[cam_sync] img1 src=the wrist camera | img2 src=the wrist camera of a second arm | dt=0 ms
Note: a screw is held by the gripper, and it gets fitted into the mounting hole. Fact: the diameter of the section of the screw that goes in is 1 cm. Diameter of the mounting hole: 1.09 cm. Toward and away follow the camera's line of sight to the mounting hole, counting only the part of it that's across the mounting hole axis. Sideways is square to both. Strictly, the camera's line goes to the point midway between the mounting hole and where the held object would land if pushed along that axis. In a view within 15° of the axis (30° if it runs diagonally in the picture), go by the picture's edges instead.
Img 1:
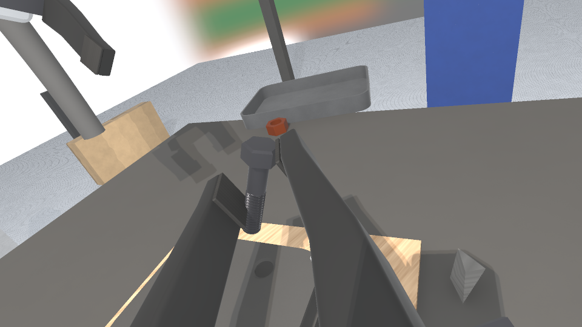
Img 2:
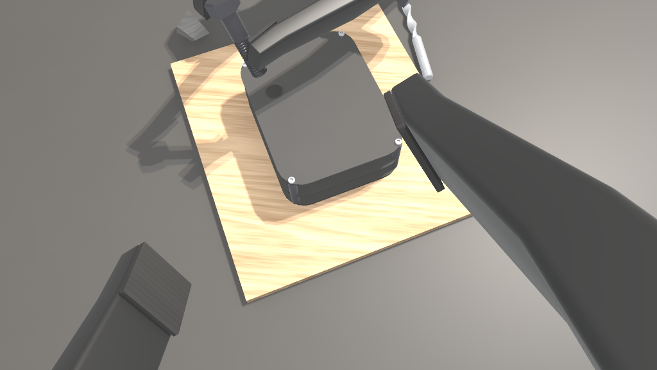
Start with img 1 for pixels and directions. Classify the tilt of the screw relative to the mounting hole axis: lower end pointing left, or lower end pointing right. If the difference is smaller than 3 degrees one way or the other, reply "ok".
Left

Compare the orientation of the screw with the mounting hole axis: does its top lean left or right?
Right

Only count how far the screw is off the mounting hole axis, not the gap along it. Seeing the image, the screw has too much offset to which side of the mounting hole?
The right

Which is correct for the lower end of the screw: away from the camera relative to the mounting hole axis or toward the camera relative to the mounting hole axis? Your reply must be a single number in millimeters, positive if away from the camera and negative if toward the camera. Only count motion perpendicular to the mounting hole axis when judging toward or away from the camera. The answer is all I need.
6.2

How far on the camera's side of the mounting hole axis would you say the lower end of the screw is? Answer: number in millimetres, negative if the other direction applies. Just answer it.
-6.2
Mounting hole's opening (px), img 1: [263, 268]
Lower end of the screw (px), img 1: [251, 228]
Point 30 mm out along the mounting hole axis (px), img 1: [244, 229]
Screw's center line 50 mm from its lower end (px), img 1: [261, 144]
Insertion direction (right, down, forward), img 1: [0.27, 0.82, 0.51]
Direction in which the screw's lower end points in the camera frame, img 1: [-0.16, 0.86, 0.49]
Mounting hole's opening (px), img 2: [274, 90]
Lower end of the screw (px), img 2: [259, 72]
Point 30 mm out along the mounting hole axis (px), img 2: [267, 59]
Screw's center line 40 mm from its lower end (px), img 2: [227, 14]
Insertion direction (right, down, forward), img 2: [0.02, 0.43, 0.90]
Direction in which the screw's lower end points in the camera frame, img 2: [0.34, 0.63, 0.70]
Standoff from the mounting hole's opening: 23.8 mm
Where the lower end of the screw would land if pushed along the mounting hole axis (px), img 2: [265, 96]
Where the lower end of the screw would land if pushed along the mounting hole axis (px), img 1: [265, 257]
